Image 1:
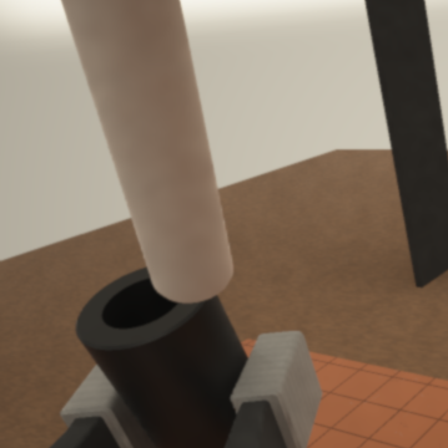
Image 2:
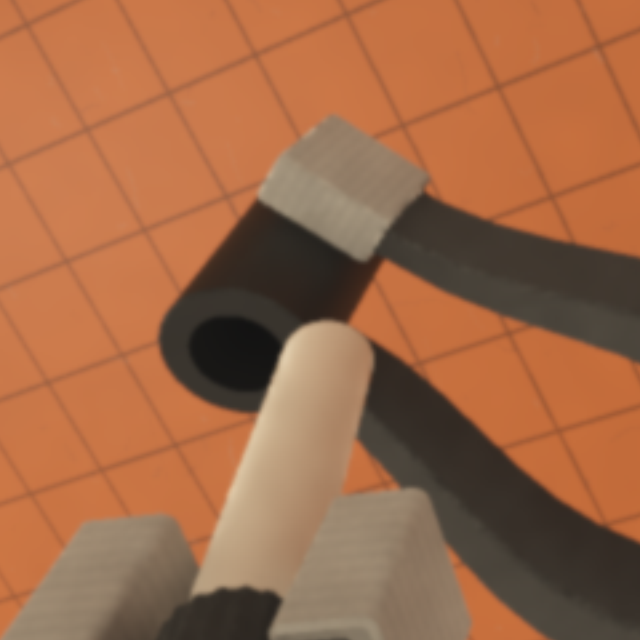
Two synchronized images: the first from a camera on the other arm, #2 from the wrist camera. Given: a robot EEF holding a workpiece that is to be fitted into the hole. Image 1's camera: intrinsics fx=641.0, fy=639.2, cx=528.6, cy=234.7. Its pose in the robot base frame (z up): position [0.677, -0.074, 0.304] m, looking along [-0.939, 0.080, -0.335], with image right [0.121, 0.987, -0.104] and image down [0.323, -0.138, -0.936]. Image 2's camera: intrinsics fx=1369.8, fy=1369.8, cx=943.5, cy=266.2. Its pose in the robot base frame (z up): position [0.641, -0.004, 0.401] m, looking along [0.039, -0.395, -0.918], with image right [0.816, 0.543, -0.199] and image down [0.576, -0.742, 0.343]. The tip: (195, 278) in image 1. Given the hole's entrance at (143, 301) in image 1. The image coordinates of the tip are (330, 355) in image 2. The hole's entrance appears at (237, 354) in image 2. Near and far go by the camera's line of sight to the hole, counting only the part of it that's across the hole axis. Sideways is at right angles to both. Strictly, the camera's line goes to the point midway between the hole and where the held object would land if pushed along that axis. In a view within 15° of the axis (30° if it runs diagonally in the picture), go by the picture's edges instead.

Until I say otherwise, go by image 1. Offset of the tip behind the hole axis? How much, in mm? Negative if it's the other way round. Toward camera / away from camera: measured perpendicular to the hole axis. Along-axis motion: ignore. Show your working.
Image 1: tip at (195, 278), hole at (143, 301)
Image 2: tip at (330, 355), hole at (237, 354)
Let g be the gap along the axis, d the offset away from image 1's camera, and s the offset to the right in image 1
s ≈ 6.8 mm
In image 1 it looks -0.1 mm out along the axis: 0.83 g + 0.56 d - 0.02 s = -0.1
In image 2 it looks 8.2 mm across the axis (right is positive): -0.8 d - 0.6 s = 8.2
Solving: g = 10.4 mm, d = -15.3 mm
Final answer: -15.3

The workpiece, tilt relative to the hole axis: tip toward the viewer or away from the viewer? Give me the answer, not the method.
away

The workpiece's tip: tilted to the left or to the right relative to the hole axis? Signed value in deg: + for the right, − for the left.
-7

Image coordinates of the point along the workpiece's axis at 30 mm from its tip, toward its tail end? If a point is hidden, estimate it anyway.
(140, 68)

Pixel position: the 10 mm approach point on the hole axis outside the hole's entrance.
(113, 249)

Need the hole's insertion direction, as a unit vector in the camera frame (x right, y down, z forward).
[0.06, 0.79, 0.61]

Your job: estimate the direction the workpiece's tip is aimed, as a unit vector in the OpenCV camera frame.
[-0.16, 0.74, 0.66]

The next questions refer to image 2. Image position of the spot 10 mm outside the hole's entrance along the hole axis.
(205, 402)

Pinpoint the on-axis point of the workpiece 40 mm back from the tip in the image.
(268, 553)

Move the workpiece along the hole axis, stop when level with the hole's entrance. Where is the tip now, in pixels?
(357, 306)

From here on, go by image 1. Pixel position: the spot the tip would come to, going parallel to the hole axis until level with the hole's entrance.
(223, 334)
